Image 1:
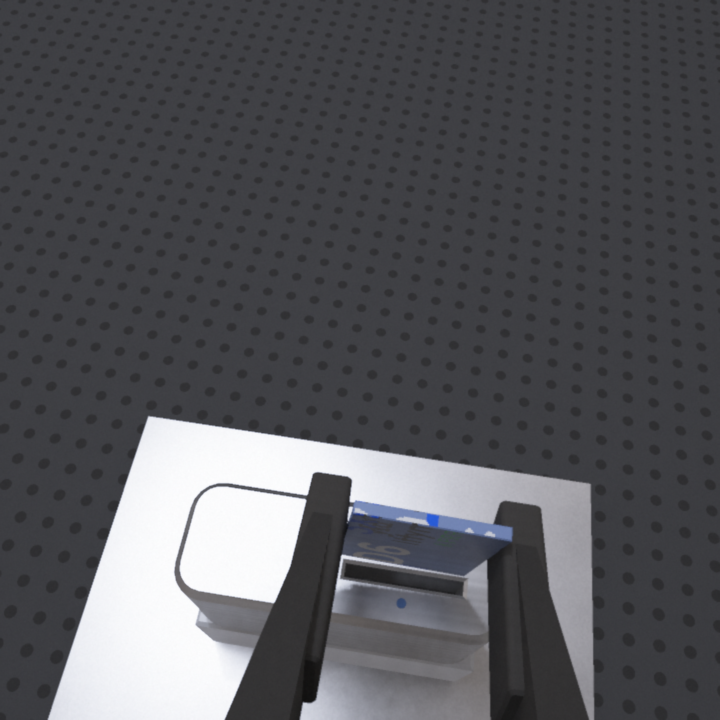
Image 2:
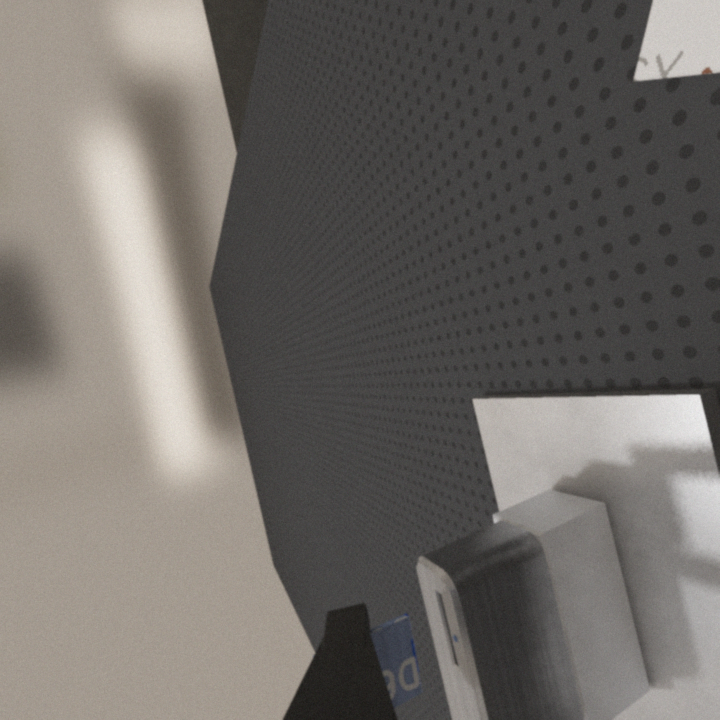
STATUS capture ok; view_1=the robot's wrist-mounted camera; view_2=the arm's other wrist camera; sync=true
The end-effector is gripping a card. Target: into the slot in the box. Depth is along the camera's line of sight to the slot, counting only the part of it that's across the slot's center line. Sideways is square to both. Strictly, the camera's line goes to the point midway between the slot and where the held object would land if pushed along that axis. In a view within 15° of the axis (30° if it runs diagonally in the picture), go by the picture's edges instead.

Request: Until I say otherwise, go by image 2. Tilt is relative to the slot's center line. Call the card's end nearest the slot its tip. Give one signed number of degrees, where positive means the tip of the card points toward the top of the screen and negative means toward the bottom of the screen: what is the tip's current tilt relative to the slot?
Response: -1.8
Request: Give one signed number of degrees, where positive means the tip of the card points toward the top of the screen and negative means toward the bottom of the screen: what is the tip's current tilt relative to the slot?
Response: -1.8
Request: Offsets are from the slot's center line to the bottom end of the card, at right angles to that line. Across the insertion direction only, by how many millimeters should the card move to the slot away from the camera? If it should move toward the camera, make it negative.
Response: -1 mm
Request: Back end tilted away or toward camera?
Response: toward
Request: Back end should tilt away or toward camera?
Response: away
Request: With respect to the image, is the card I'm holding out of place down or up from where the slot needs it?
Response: down
